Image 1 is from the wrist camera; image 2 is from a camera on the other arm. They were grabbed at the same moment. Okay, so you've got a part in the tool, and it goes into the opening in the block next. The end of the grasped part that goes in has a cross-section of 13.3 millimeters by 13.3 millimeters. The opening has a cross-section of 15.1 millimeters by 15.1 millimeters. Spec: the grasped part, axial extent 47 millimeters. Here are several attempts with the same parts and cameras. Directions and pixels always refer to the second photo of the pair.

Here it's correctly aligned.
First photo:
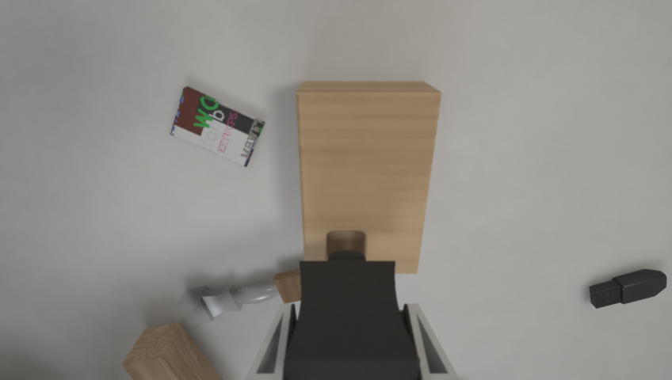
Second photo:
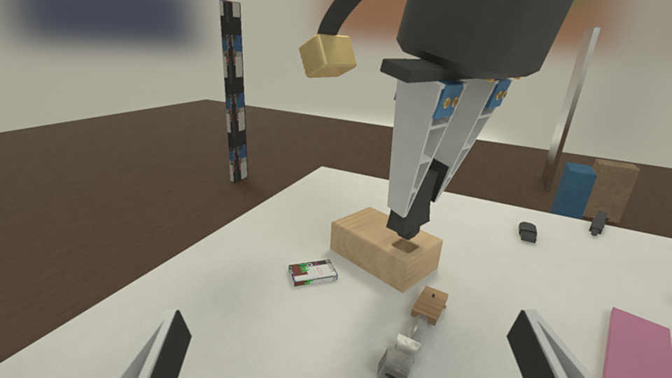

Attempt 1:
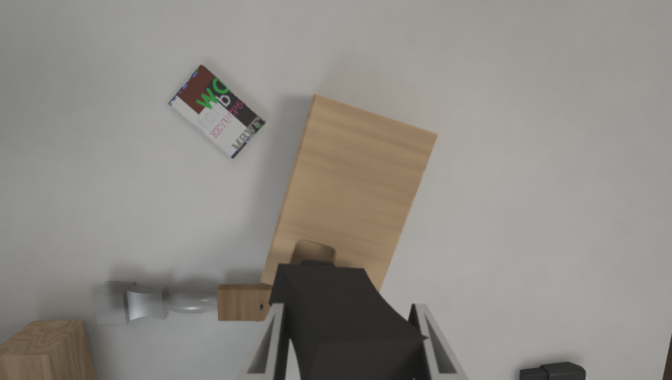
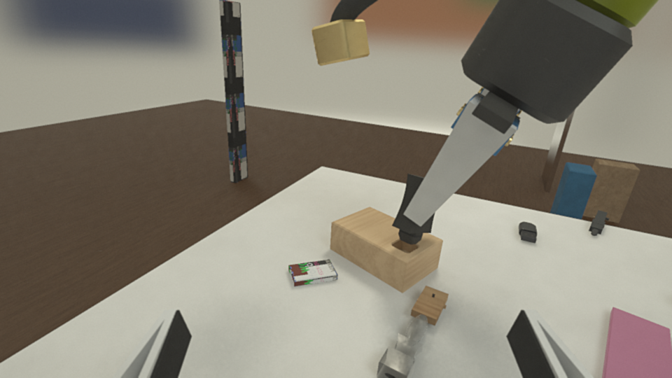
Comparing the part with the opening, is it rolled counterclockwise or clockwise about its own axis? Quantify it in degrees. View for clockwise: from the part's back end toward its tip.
Counterclockwise, 2°

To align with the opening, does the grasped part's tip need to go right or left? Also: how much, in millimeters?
Left, 1.6 mm

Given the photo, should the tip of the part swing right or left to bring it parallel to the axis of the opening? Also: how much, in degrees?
Right, 9°

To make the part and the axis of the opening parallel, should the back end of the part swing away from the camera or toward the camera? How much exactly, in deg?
Toward, 18°

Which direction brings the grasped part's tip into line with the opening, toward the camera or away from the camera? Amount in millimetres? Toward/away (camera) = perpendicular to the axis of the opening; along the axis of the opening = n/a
Away, 1.1 mm
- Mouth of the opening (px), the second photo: [405, 245]

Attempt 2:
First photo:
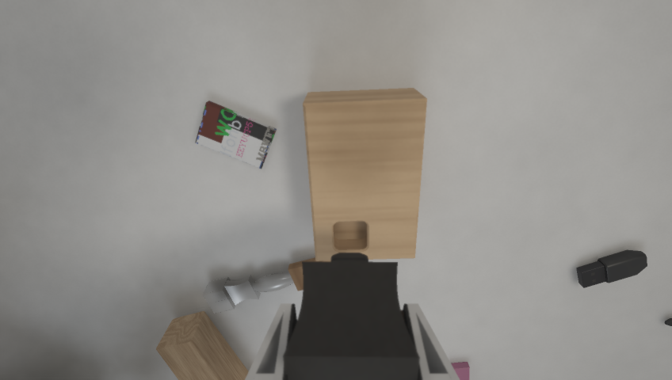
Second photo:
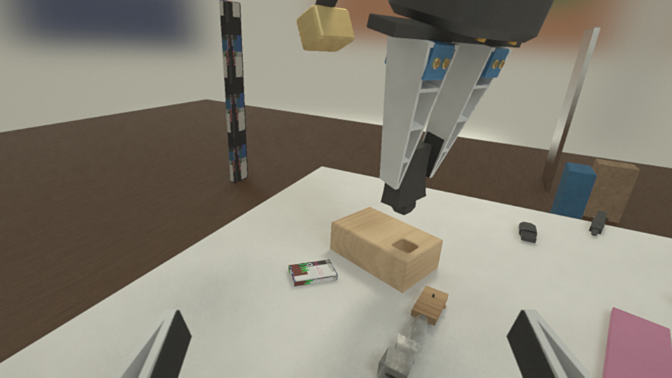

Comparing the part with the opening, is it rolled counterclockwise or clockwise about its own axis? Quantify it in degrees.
Clockwise, 1°

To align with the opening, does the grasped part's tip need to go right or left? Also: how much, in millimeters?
Right, 5.1 mm

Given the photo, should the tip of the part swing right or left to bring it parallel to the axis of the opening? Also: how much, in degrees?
Left, 2°

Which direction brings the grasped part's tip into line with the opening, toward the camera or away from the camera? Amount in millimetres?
Toward, 1.9 mm
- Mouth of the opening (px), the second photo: [405, 245]

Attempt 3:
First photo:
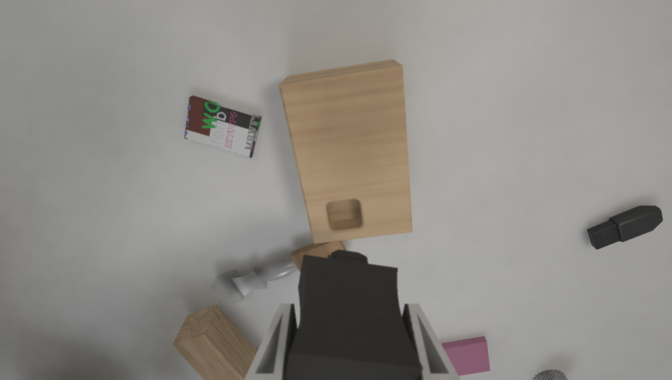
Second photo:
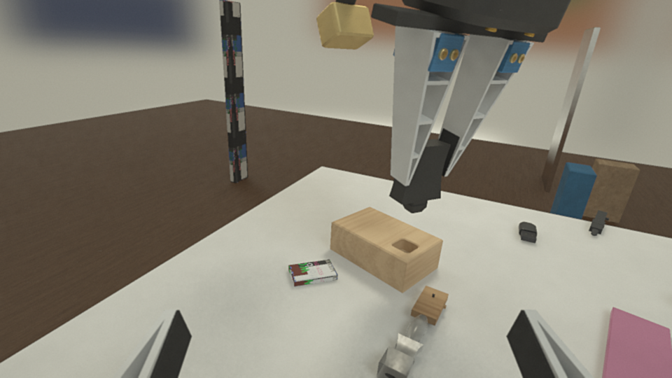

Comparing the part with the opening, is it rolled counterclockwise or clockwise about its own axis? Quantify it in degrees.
Clockwise, 18°

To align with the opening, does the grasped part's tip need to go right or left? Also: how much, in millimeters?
Left, 1.7 mm

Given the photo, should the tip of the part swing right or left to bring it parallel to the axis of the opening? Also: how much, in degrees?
0°

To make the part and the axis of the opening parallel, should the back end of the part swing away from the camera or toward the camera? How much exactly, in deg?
Toward, 1°

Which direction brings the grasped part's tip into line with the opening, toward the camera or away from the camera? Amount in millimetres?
Away, 1.0 mm
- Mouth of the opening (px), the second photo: [405, 245]
